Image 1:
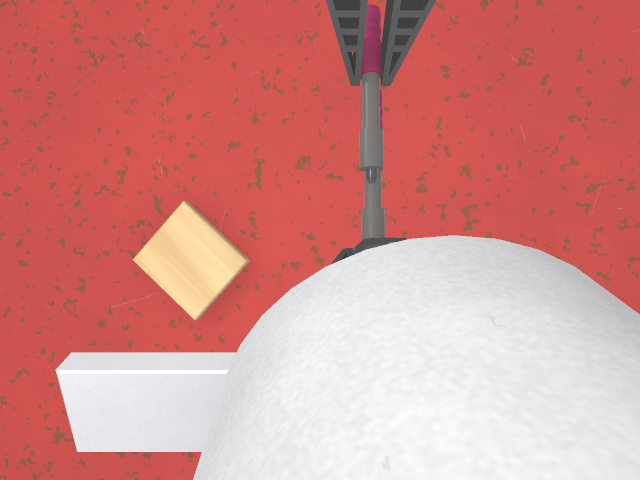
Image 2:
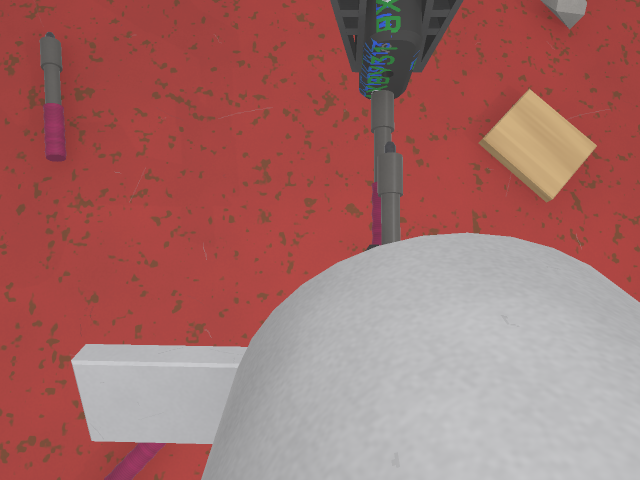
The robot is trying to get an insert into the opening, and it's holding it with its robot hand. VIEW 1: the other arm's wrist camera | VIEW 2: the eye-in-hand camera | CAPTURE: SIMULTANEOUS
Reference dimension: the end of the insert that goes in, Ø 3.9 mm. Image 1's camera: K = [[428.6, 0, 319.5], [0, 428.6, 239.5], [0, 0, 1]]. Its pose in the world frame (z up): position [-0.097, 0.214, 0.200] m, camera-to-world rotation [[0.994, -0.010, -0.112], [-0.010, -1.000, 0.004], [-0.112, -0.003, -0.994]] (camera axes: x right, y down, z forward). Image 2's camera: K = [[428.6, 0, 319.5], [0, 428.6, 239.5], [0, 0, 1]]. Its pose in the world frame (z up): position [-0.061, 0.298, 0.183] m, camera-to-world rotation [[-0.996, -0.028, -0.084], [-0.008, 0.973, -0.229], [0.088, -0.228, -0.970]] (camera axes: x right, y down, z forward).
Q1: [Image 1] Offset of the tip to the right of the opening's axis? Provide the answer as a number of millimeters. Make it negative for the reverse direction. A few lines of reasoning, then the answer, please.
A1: Tip at [371, 182], opening at [379, 243]
Gap along the axis ≈ 21.0 mm
Pushed straight in, it lands at [372, 244]
Its miss has a component of 6.8 px to the left
Scale that way ≈ 3.08 px/mm
Offset = 6.8 / 3.08 = 2.2 mm
So: -2.2
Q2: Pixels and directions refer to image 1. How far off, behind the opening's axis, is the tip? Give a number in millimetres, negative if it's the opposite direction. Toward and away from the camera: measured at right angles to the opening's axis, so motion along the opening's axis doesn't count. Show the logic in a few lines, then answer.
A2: Image 1: tip at [371, 182], opening at [379, 243]
Image 2: tip at [389, 142], opening at [387, 74]
Let g be the gap along the axis, d the offset away from image 1's camera, and s the offset to the right in image 1
s ≈ -2.2 mm
In image 1 it looks 20.4 mm out along the axis: 1.0 g - 0.08 d = 20.4
In image 2 it looks 21.4 mm out along the axis: 0.87 g + 0.47 d - 0.13 s = 21.4
Solving: g = 20.9 mm, d = 6.2 mm
So: 6.2
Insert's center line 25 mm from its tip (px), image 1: [370, 111]
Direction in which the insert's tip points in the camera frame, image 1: [0.00, 1.00, -0.09]
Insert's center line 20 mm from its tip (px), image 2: [390, 201]
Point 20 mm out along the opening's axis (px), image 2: [388, 132]
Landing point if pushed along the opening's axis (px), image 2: [389, 83]
